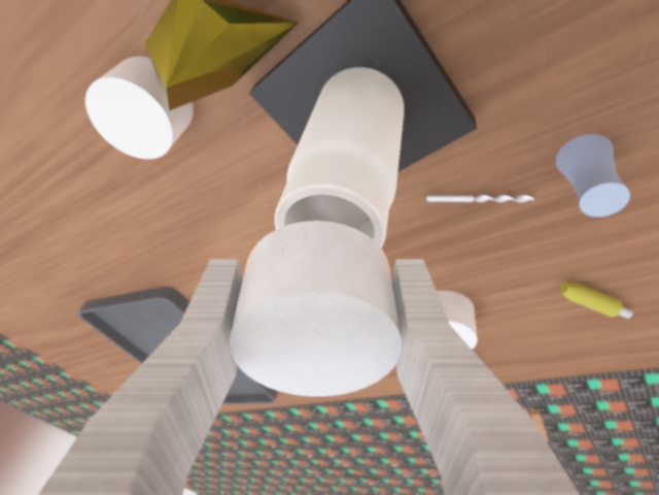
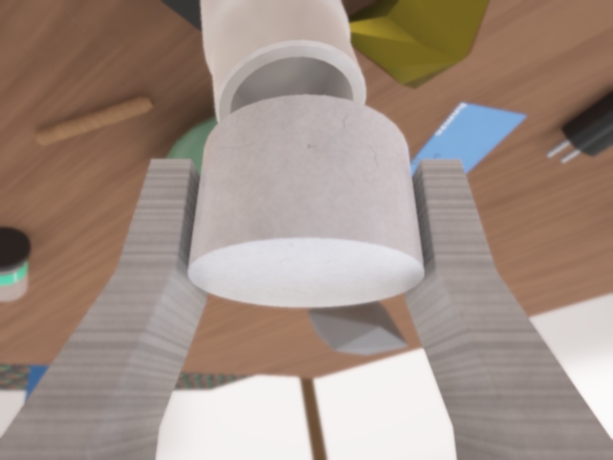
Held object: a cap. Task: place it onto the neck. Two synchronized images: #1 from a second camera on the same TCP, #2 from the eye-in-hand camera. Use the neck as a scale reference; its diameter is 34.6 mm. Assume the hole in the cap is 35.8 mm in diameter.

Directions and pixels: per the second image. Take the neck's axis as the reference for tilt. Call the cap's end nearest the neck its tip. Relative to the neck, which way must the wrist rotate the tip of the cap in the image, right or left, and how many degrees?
Left, 11 degrees

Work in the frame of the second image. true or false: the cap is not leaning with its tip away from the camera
true

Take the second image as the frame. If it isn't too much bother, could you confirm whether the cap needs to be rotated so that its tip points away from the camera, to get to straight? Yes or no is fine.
Yes

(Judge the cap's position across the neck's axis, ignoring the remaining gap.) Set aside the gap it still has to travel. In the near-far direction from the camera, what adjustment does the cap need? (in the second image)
Move it farther from the camera.

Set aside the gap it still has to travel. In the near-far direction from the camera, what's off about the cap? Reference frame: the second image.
It's too near the camera.
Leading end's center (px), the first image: (318, 277)
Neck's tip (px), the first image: (328, 231)
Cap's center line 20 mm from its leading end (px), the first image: (316, 335)
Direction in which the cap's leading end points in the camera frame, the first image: [0.00, -0.64, 0.77]
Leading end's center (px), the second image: (306, 165)
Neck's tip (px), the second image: (293, 112)
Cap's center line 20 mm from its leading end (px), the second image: (306, 258)
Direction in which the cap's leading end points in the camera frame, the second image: [0.00, -0.91, 0.42]
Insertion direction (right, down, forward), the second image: [-0.18, -0.85, 0.50]
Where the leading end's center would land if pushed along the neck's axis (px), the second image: (292, 106)
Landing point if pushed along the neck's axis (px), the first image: (329, 235)

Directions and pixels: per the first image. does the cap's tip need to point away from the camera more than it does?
no

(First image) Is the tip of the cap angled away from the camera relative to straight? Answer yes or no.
yes
